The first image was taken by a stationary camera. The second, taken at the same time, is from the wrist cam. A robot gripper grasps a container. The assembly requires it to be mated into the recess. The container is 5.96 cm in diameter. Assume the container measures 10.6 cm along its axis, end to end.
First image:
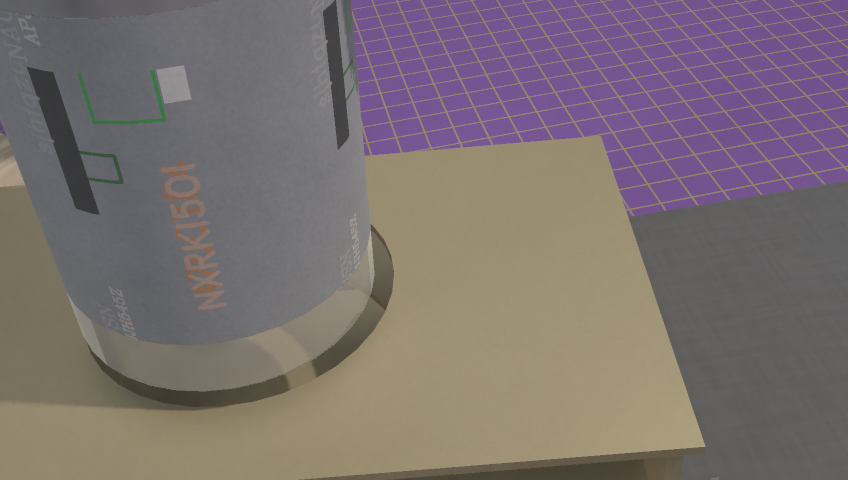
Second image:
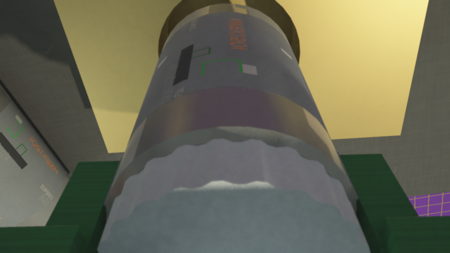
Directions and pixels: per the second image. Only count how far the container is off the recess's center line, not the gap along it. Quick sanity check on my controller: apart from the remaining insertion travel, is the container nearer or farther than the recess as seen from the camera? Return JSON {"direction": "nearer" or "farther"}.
{"direction": "farther"}

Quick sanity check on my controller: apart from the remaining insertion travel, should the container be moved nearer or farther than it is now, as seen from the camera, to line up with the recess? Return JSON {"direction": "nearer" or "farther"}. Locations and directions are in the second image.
{"direction": "nearer"}

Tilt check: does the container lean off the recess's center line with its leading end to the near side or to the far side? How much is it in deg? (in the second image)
0°

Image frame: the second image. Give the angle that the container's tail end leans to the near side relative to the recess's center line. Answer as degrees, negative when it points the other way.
0
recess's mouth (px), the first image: [240, 286]
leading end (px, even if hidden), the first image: [230, 286]
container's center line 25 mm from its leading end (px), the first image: [208, 188]
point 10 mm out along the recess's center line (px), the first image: [230, 250]
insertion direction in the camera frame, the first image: [0.07, 0.76, 0.65]
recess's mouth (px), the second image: [228, 58]
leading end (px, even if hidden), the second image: [226, 68]
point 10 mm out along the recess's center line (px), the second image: [228, 67]
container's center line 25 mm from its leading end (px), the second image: [227, 95]
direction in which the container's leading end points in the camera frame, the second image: [-0.01, -0.55, 0.83]
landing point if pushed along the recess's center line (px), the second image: [227, 65]
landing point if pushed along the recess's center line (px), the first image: [233, 298]
